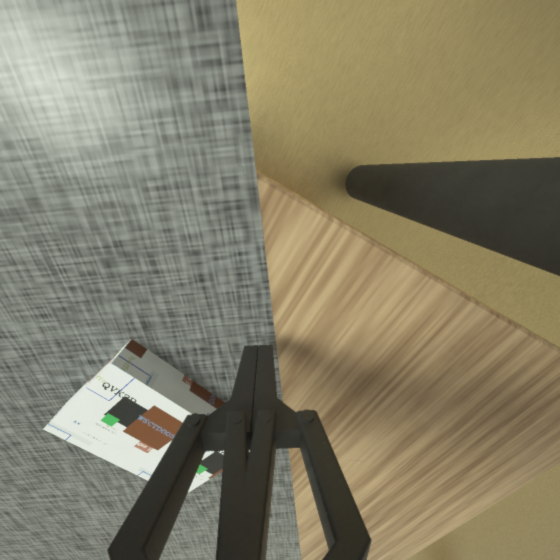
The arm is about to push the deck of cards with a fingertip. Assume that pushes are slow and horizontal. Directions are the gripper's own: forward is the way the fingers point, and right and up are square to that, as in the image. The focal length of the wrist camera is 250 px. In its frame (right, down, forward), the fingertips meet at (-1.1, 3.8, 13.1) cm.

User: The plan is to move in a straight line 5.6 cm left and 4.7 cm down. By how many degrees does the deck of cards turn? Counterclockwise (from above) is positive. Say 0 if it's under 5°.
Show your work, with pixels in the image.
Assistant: The push goes from (258, 352) to (170, 417).
In the image, it goes mostly left.
The center of mass is at (159, 425). Projected to the push's height, it's at (156, 430).
The push's line passes through the center of mass.
Pushing left, through the center of mass, slides it with almost no turn.
Answer: 0
